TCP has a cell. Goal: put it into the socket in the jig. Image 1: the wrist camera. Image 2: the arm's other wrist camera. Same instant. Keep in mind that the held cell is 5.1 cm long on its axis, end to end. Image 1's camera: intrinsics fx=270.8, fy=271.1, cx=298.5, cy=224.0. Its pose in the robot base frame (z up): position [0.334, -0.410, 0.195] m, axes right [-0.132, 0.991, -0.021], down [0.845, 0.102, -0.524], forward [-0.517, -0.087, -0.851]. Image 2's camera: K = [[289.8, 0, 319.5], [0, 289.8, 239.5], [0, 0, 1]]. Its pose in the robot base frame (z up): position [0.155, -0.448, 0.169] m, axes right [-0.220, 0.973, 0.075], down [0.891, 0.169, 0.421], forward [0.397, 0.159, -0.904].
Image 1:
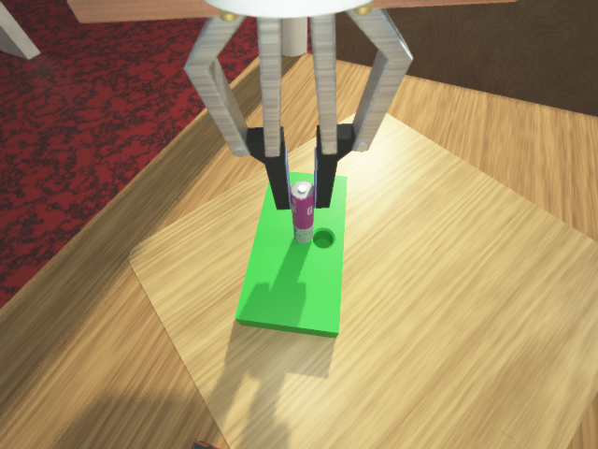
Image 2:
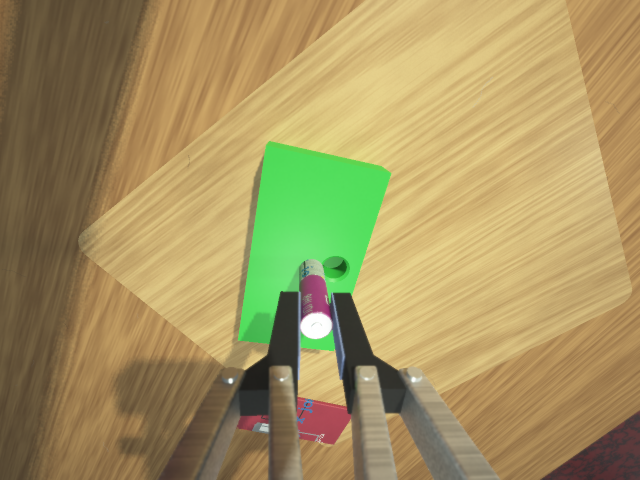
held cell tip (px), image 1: (303, 235)
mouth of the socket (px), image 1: (323, 238)
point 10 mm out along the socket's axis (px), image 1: (323, 231)
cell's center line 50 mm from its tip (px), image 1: (302, 189)
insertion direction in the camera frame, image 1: [0.02, 0.52, 0.85]
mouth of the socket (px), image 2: (334, 269)
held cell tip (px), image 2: (311, 269)
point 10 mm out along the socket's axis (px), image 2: (336, 278)
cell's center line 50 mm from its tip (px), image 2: (316, 326)
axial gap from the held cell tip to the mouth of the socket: 3.1 mm
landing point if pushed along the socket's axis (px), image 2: (310, 267)
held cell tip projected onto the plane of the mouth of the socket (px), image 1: (303, 237)

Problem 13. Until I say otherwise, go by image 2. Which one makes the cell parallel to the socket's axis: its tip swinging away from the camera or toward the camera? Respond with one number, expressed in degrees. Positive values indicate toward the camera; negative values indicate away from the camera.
2

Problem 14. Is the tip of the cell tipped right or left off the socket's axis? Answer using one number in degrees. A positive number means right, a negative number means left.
0

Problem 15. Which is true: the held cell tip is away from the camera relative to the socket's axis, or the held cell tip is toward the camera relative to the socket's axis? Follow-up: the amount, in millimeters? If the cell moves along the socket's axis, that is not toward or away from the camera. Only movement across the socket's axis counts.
toward, 4.2 mm

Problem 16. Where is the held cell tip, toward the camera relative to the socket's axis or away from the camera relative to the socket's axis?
toward
